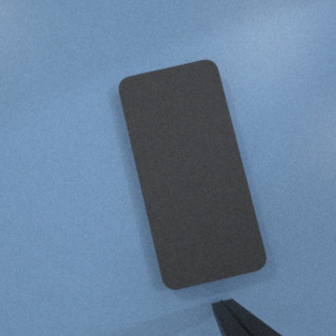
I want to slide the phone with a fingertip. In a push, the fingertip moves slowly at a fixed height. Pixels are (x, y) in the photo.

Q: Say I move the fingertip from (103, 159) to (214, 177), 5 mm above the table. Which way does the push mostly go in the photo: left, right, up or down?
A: right

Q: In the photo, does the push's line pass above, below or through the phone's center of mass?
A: Through it

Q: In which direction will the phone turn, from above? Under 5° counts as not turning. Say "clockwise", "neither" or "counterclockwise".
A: neither
